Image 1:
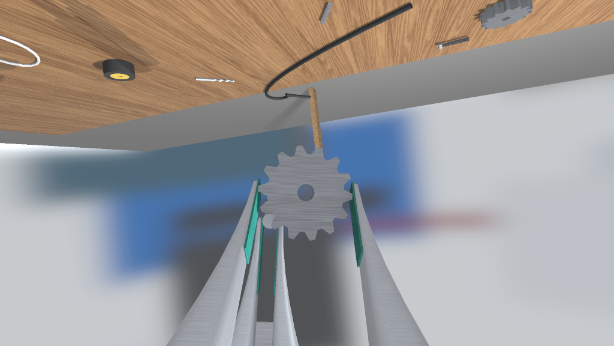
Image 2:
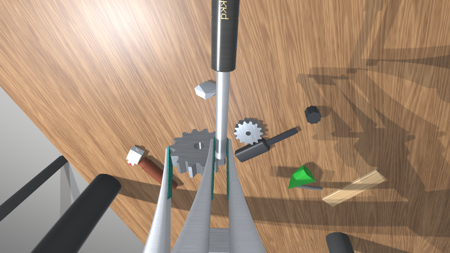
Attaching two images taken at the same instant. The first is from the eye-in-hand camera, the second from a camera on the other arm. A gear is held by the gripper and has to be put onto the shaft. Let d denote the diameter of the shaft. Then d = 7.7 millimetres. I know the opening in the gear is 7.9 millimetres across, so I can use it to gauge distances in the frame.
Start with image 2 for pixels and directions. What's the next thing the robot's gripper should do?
Swing the gear's rear end 2.1° left and 5.0° to the near side, pivoting on its leading end. Shift the gear 16 mm right and 17 mm to the near side. Then slide it straight on.
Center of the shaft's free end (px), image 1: (269, 221)
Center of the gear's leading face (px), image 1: (304, 192)
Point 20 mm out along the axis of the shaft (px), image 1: (267, 229)
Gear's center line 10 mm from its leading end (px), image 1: (305, 192)
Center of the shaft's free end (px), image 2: (220, 155)
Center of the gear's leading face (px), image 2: (198, 145)
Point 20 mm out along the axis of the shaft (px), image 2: (219, 176)
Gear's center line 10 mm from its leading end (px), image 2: (199, 155)
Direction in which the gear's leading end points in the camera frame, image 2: [0.01, -0.80, -0.60]
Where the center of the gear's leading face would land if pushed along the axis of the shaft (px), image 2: (198, 141)
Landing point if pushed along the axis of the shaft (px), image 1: (304, 191)
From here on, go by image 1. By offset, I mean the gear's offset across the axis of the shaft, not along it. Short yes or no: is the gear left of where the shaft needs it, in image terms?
No
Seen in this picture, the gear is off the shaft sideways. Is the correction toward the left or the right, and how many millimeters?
Toward the left, 18 mm
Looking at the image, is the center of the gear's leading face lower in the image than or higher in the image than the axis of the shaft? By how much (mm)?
15 mm higher
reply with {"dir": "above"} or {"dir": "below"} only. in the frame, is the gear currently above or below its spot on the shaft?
{"dir": "above"}
